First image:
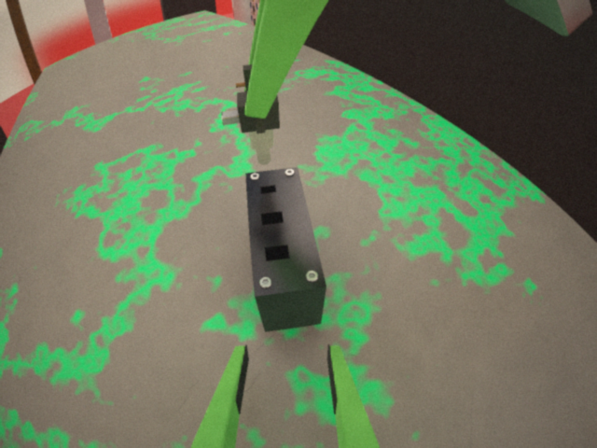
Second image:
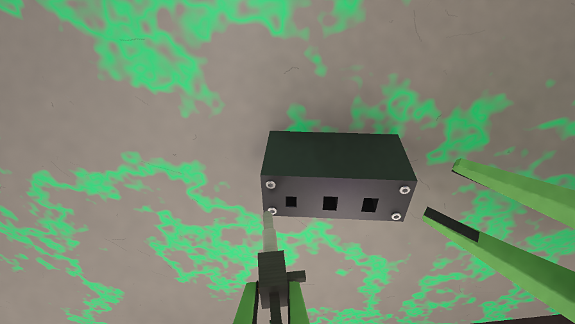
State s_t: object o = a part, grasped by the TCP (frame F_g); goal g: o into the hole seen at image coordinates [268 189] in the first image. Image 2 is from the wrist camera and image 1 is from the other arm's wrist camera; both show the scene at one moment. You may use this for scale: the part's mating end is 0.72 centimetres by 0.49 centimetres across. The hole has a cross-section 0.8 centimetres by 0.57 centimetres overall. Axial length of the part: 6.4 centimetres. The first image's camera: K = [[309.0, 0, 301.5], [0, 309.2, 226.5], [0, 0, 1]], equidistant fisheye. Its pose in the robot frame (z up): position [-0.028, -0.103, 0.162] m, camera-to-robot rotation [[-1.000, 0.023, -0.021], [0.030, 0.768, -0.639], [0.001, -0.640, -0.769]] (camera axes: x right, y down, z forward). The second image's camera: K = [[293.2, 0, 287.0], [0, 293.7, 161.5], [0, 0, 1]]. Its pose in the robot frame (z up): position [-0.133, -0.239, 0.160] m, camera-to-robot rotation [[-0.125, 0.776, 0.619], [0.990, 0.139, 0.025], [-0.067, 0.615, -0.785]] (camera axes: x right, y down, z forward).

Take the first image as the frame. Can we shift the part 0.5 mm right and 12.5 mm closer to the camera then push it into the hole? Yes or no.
No. Tilt the part's back end 10.5° farther from the camera, pivoting on its tip. Then make that move, and slide it straight in.
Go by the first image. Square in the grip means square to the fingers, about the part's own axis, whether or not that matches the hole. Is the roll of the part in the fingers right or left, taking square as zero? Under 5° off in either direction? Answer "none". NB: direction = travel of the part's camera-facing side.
none
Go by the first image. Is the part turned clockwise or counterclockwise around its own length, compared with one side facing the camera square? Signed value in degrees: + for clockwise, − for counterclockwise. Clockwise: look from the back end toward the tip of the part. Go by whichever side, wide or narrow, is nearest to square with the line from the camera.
0.0
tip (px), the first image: (264, 163)
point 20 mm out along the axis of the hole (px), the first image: (265, 160)
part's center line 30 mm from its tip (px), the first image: (260, 124)
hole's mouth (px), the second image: (291, 201)
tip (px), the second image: (267, 212)
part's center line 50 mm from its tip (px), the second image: (274, 304)
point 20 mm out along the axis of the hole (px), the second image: (288, 230)
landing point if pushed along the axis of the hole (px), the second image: (269, 201)
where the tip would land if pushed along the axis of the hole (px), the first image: (265, 174)
